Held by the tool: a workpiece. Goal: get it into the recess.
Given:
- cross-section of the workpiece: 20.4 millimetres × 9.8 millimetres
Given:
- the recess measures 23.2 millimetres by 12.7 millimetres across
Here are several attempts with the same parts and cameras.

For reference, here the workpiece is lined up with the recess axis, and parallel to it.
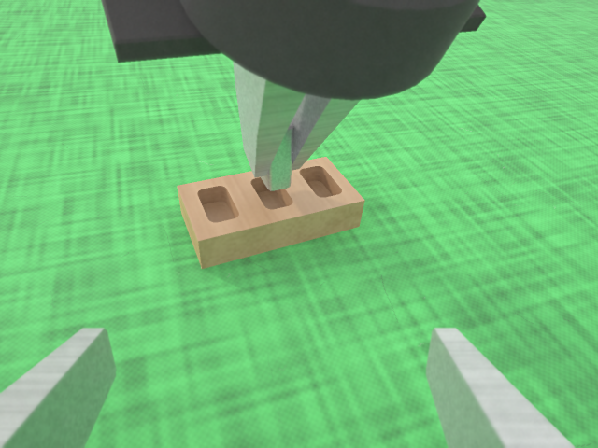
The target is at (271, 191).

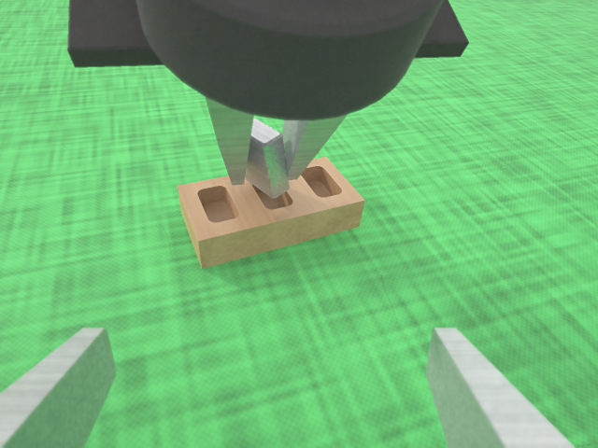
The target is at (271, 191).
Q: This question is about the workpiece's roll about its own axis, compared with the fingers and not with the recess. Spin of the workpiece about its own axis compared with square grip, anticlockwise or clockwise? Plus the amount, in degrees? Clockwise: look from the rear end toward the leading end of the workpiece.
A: 30° anticlockwise
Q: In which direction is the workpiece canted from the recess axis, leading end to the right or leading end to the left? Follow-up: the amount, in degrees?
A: 9° right
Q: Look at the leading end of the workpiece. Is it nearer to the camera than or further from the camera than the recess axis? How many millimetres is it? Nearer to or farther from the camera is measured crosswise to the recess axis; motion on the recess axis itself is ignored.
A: 0.8 mm further
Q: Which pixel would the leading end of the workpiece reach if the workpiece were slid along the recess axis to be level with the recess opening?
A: (267, 190)

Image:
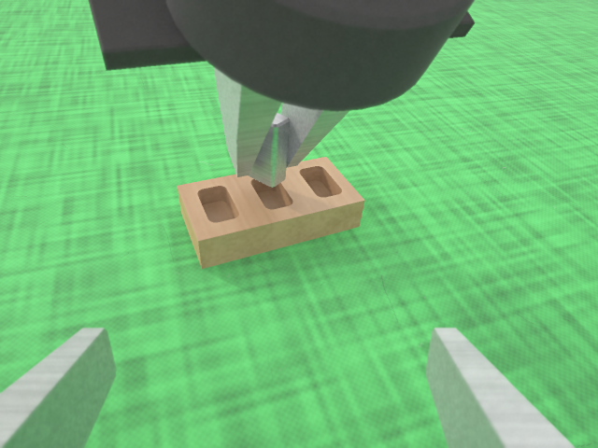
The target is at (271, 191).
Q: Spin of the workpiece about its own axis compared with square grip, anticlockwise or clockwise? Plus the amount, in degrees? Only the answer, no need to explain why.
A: 30° anticlockwise
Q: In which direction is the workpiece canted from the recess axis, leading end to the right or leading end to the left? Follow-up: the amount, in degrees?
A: 1° left
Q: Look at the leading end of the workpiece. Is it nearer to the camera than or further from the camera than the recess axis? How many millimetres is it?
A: 1.7 mm further
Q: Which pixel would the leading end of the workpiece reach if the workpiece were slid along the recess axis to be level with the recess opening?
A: (261, 189)

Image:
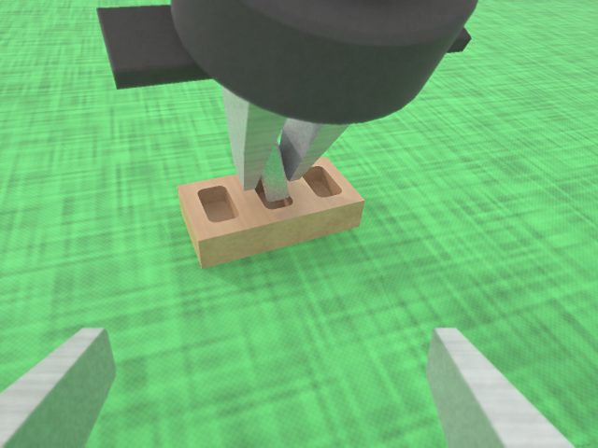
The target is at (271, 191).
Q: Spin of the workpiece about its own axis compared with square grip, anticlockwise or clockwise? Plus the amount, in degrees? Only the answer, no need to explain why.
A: 13° clockwise
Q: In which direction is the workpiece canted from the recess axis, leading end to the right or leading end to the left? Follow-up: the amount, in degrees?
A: 12° right
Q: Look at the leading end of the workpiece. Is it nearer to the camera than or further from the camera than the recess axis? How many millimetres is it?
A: 2.1 mm further
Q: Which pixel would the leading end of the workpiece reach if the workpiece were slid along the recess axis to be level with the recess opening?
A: (275, 188)

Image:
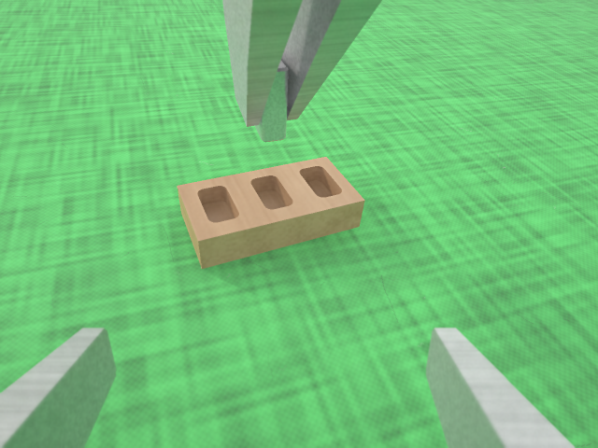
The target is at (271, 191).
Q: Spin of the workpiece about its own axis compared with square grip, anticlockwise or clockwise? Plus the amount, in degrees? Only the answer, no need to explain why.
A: 6° clockwise
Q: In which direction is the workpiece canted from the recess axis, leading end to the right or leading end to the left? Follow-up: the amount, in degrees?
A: 1° right
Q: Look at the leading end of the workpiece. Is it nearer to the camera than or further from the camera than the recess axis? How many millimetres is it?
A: 5.3 mm further
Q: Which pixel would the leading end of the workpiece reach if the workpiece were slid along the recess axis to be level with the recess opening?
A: (267, 184)

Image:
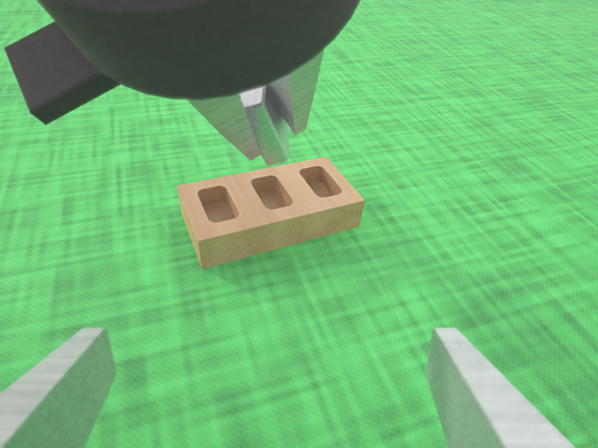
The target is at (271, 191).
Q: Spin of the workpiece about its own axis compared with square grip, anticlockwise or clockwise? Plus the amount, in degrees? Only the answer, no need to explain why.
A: 26° clockwise
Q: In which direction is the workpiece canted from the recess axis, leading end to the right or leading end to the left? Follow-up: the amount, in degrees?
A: 21° right
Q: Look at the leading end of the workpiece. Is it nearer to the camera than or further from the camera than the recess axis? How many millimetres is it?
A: 4.0 mm further
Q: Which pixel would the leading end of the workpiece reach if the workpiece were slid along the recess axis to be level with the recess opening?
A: (277, 186)

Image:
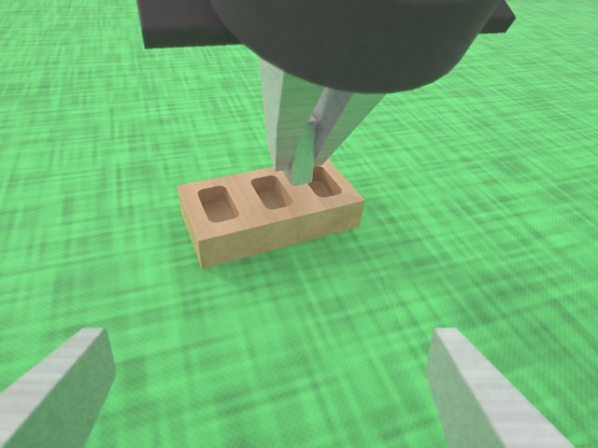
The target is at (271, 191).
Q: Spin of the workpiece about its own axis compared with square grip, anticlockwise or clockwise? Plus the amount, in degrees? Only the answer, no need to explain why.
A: 3° anticlockwise
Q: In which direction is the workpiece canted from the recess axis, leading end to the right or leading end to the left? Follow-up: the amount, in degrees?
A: 0°
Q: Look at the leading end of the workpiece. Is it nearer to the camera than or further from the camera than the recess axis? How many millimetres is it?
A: 3.5 mm further
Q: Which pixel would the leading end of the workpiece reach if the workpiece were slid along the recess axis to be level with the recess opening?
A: (292, 187)
